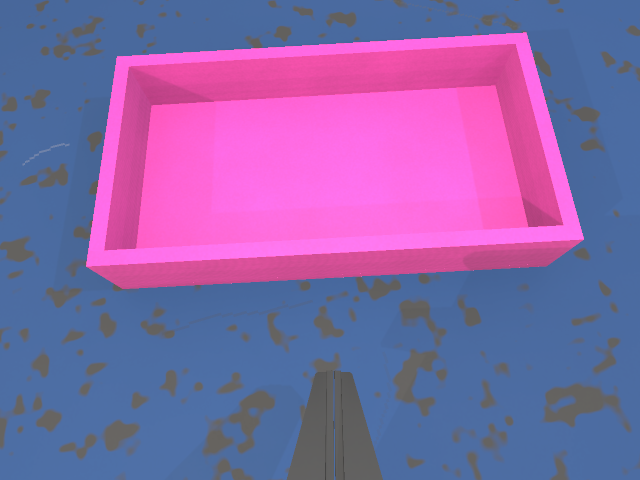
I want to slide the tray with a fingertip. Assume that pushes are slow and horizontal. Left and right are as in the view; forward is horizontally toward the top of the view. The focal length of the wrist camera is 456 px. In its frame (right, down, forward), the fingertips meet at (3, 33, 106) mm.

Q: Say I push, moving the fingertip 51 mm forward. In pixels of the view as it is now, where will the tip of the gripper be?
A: (332, 185)

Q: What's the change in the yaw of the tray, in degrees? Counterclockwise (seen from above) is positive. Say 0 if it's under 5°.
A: 0

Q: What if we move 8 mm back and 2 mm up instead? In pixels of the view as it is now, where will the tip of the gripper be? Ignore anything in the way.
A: (334, 416)

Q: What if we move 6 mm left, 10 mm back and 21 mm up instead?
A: (299, 430)
